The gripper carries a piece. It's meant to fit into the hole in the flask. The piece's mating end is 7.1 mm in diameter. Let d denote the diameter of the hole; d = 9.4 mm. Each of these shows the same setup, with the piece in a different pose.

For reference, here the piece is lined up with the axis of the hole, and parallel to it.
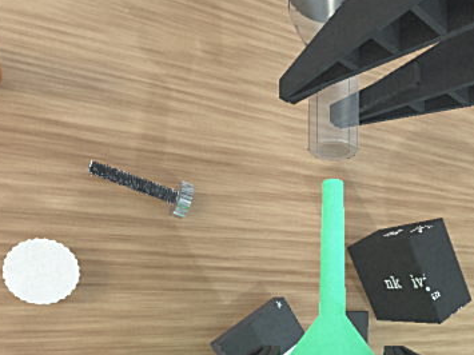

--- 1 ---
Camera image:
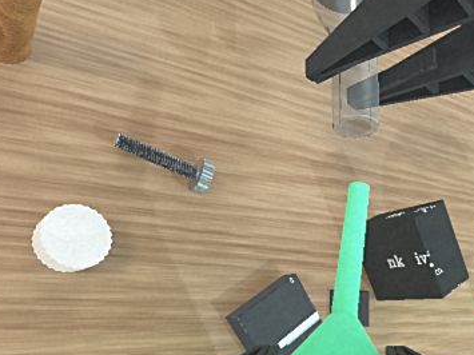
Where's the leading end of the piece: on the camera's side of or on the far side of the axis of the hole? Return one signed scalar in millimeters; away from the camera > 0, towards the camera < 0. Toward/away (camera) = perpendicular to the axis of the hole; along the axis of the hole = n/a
-6.5

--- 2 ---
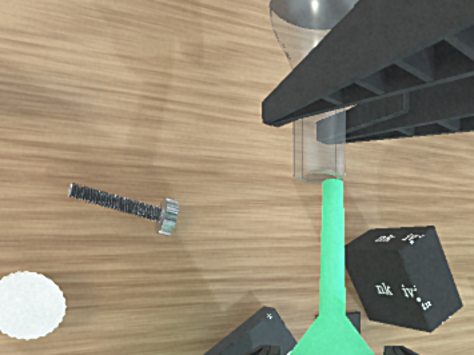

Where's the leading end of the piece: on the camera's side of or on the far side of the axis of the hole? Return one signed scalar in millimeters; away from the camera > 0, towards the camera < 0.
+3.1
